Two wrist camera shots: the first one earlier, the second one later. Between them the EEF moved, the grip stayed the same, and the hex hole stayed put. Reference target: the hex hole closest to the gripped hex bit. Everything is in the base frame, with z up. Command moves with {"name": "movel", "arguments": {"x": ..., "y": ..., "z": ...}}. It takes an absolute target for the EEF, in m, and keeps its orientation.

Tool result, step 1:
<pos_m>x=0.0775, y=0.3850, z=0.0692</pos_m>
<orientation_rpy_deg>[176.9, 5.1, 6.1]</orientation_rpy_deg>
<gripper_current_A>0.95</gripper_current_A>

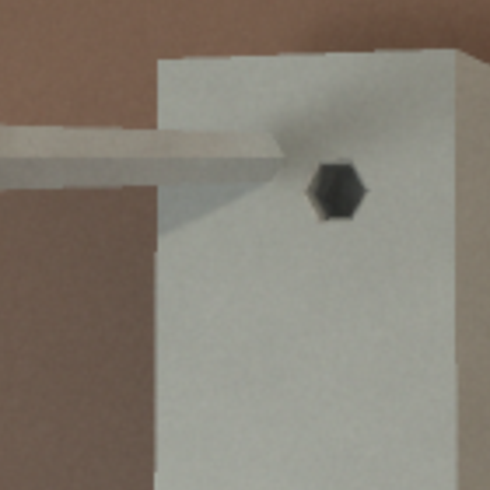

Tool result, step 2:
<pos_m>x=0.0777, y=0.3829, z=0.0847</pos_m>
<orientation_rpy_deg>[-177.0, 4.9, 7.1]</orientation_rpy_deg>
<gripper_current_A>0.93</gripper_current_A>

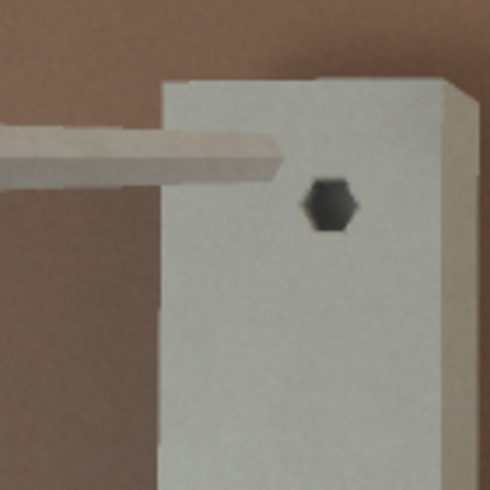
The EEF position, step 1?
x=0.0775, y=0.3850, z=0.0692
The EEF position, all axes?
x=0.0777, y=0.3829, z=0.0847
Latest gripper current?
0.93 A
